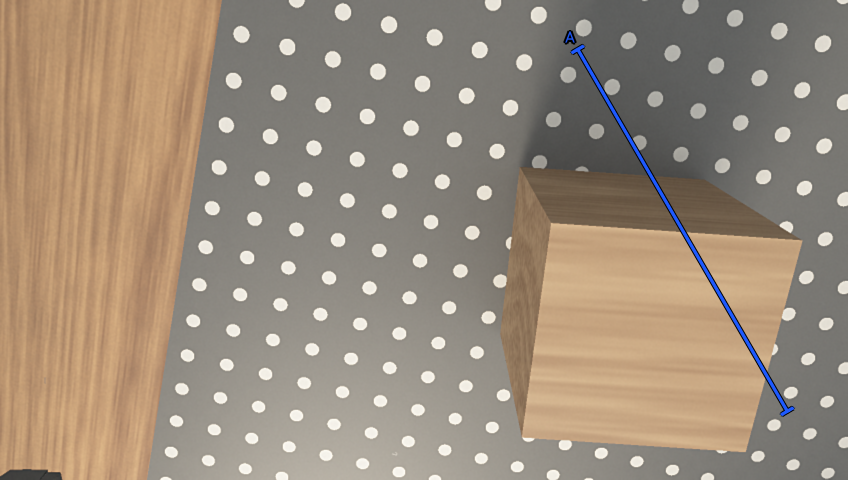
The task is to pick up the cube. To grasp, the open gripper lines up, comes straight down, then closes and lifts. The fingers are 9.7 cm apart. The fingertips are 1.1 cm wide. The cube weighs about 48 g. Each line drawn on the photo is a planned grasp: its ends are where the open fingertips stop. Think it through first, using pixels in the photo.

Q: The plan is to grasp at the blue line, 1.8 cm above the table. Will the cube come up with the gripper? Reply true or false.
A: Open fingertips: [577, 49] and [787, 411]
Way in: clear.
The fingers overlap it by 2.5 cm from their tips.
They meet a corner or a slope.
That's too steep for friction to hold.
Answer: false
